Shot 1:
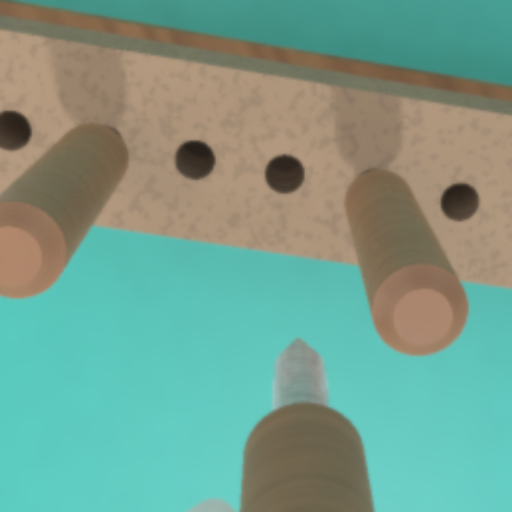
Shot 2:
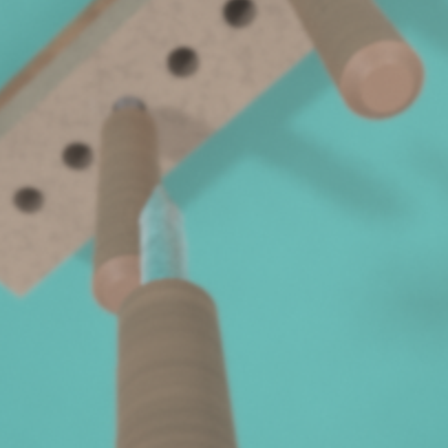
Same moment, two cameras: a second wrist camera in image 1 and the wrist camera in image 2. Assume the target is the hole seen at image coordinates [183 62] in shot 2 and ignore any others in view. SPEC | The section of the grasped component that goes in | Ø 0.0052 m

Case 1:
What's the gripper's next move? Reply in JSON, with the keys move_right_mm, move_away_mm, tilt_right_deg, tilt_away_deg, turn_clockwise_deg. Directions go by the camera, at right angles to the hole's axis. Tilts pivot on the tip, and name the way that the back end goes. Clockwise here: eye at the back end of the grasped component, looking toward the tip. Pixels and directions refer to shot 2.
{"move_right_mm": 5.7, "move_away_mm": 3.9, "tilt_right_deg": 0, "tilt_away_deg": 0, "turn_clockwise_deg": 0}

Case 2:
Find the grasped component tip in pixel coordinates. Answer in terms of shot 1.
[297, 341]

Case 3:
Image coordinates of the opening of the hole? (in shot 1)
[284, 174]

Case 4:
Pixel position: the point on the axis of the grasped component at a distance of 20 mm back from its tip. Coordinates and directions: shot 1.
[302, 426]

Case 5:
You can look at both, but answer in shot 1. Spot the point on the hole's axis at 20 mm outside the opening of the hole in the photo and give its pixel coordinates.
[285, 207]

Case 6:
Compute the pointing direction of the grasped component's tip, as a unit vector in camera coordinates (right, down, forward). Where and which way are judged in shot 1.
[-0.06, -0.22, 0.97]

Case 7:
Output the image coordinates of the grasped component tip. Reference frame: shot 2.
[159, 187]

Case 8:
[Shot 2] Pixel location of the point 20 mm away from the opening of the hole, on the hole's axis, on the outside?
[190, 108]

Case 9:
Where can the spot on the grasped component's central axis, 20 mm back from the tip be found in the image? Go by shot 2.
[165, 283]

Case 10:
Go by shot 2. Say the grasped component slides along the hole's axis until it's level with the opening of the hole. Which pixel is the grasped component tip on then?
[149, 45]

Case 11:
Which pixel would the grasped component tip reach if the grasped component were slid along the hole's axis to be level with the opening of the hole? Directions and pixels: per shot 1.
[291, 217]

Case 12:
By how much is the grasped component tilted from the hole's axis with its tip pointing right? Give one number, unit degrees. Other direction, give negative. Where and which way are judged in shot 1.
0
